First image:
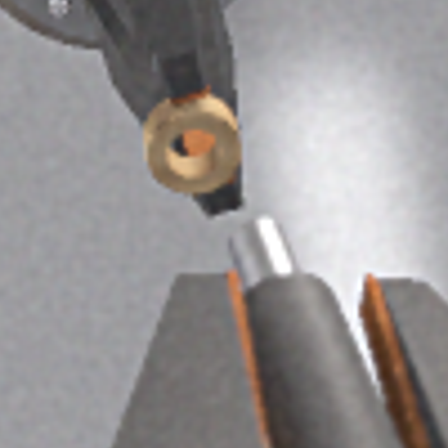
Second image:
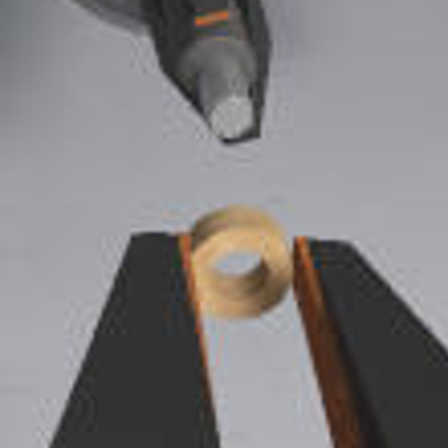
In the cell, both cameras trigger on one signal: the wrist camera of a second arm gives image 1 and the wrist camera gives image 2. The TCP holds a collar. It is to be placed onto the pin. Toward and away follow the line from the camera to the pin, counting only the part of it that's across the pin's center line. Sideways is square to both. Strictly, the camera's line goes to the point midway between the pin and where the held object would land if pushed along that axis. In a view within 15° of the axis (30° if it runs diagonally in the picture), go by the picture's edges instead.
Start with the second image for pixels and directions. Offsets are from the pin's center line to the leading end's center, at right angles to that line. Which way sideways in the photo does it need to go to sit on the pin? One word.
right
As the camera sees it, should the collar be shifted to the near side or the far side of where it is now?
the near side
